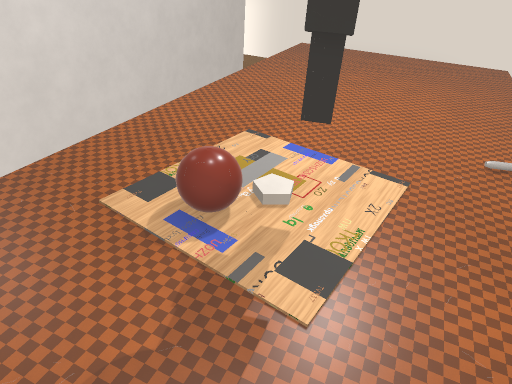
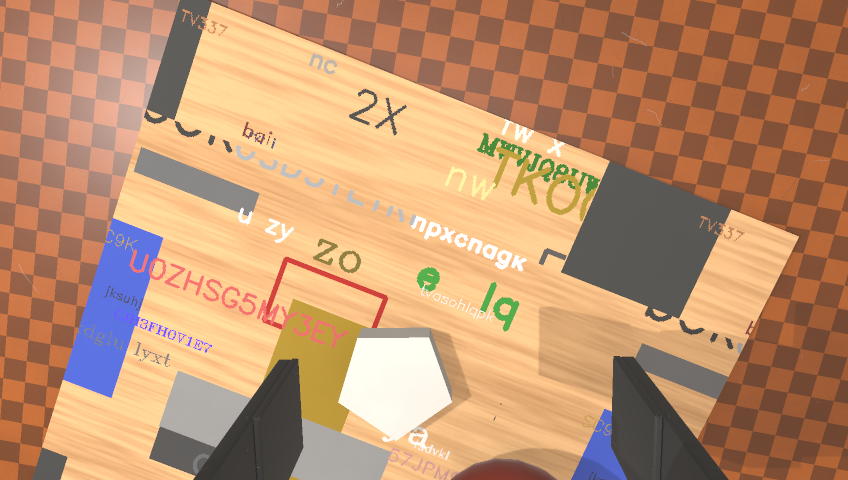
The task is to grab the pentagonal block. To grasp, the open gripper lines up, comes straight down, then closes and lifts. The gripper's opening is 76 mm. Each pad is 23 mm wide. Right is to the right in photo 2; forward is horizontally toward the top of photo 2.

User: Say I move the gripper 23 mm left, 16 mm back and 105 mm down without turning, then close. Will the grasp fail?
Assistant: No

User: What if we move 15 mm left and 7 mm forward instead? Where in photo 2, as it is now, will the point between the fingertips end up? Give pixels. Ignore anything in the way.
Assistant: (393, 372)

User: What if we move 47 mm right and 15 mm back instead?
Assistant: (645, 464)
